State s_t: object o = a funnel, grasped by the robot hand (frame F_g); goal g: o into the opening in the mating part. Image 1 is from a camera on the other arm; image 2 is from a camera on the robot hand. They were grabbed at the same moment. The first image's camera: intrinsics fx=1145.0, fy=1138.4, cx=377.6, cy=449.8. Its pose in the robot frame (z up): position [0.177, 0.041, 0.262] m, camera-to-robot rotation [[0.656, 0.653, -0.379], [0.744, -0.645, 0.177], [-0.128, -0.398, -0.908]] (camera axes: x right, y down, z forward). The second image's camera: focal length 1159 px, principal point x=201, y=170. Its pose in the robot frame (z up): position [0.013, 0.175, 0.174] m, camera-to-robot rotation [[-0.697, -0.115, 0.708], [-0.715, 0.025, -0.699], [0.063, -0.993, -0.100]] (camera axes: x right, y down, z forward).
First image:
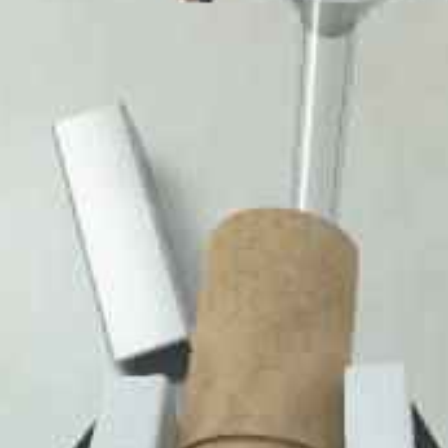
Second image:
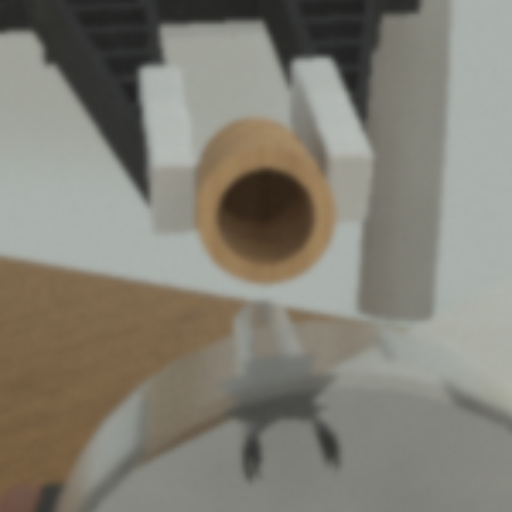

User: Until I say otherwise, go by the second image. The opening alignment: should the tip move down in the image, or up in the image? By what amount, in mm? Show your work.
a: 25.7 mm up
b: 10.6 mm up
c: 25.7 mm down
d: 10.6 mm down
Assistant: Tip at x=261, y=327, opening at x=266, y=216
Gap along the axis ≈ 11.4 mm
Pushed straight in, it lands at x=256, y=301
Its miss has a component of 84.6 px down in the image
Scale that way ≈ 7.96 px/mm
Offset = 84.6 / 7.96 = 10.6 mm
Final answer: b
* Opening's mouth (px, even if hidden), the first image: x=283, y=255
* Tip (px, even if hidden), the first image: x=311, y=232
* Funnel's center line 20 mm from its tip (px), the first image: x=321, y=110
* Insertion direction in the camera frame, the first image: [-0.05, 0.89, -0.44]
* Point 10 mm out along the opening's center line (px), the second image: x=270, y=233
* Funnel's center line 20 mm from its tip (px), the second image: x=275, y=386
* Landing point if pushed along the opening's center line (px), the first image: x=303, y=308
